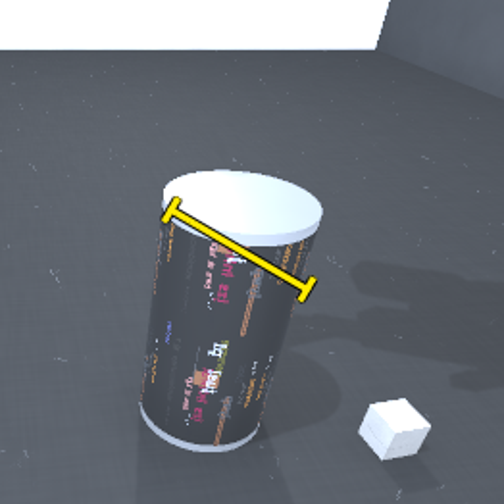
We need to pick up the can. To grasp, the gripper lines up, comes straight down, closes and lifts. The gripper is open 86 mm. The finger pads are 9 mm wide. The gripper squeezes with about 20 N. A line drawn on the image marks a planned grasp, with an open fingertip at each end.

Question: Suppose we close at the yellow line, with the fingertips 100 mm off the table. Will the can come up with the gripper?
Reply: Yes
